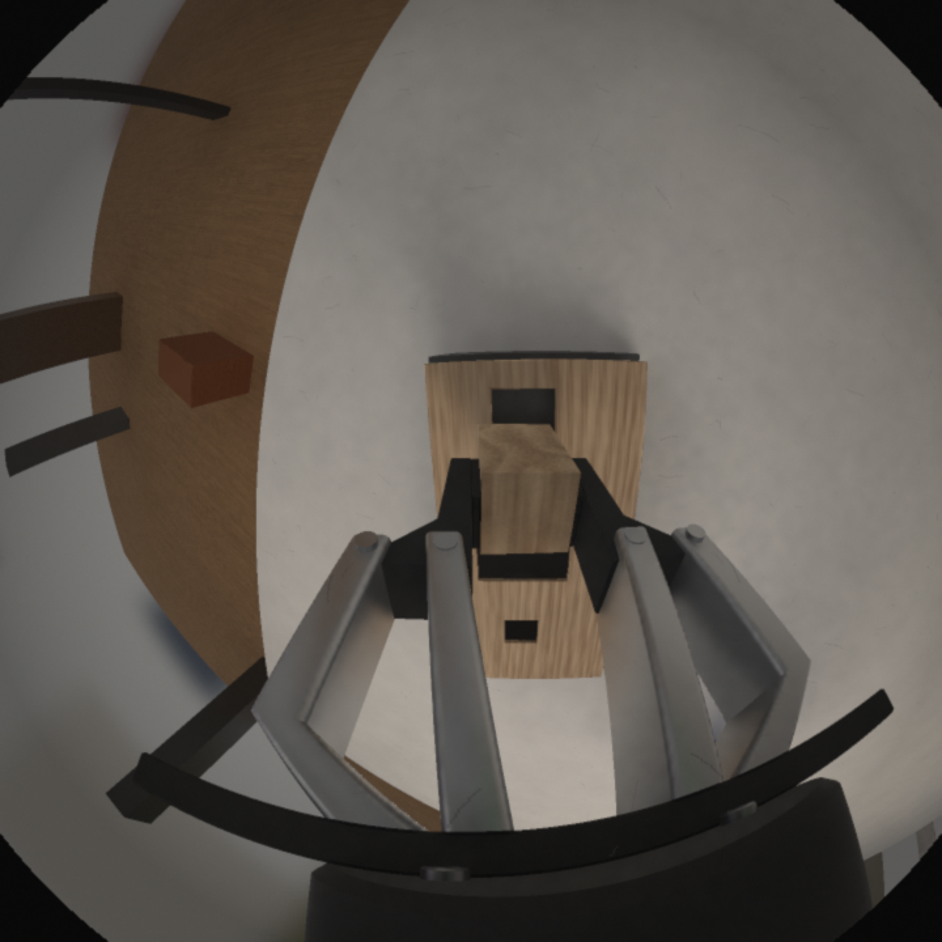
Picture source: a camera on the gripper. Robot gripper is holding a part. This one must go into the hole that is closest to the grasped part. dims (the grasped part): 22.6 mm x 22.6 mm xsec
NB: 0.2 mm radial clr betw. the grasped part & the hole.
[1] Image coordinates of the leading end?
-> [512, 457]

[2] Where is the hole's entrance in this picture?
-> [523, 420]

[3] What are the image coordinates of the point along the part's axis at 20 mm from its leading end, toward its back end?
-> [520, 486]

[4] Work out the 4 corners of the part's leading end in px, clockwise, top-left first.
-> [477, 423], [549, 424], [543, 488], [477, 488]

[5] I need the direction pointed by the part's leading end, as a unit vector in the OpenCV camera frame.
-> [-0.01, -0.43, 0.90]

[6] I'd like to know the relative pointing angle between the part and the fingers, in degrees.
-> 6

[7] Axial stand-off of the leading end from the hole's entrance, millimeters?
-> Can't tell exactly from nearly end-on: about 8 to 22 mm. A side view would help.

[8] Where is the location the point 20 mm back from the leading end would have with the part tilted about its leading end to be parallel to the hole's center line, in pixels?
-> [511, 480]

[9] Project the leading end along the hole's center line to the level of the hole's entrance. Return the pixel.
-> [513, 443]

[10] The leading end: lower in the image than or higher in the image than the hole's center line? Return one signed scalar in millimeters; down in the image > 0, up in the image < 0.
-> 8.6

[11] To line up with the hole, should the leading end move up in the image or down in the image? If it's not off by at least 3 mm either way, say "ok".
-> Up

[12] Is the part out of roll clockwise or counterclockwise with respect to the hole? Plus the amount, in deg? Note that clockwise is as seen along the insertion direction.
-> 3 deg clockwise

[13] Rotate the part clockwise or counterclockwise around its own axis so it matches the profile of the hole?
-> Counterclockwise

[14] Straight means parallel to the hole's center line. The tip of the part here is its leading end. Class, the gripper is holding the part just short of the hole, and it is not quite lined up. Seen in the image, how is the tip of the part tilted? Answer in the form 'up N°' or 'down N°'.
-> up 5°

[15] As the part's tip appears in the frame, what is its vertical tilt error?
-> Tip tilted up
